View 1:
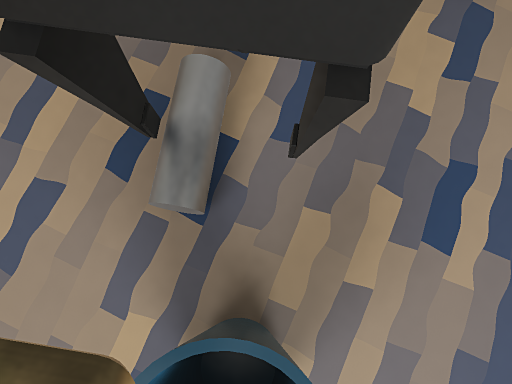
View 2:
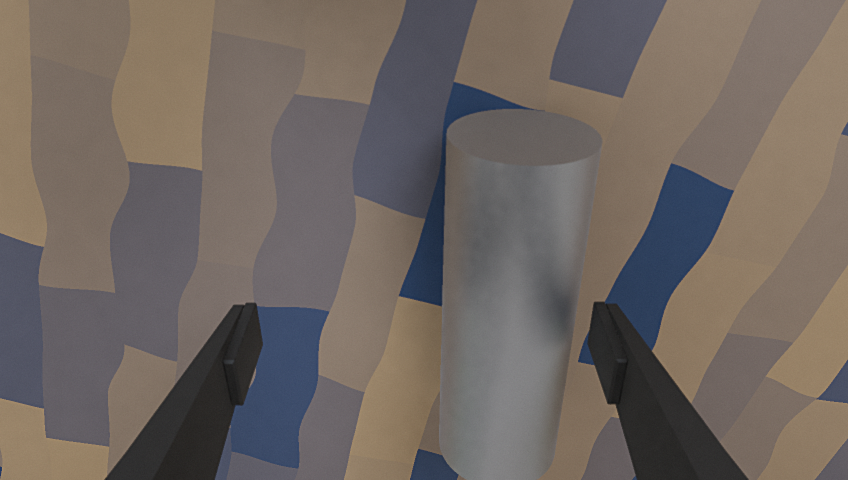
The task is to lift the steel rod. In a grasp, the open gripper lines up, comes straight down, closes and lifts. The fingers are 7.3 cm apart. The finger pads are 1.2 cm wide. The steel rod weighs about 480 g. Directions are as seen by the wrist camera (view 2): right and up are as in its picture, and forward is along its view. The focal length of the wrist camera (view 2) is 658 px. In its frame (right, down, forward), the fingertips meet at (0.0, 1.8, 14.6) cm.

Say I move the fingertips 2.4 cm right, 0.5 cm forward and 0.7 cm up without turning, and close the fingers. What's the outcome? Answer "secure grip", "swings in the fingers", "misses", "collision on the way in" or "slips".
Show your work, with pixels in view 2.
Open fingertips: (370, 292) and (688, 290)
Their height above the table: 1.3 cm
Way in: clear.
The fingers overlap it by 1.7 cm from their tips.
Width at the pads: 2.9 cm
Once gripped, the pads press on it head-on.
Weight: about 480 g
Center of mass: (508, 309), 0.4 cm horizontally from the middle of where it's gripped
The pads can hold that.
Answer: secure grip

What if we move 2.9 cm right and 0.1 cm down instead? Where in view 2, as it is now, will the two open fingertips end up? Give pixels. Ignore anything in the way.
(390, 325) and (720, 324)

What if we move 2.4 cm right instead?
(369, 323) and (699, 322)
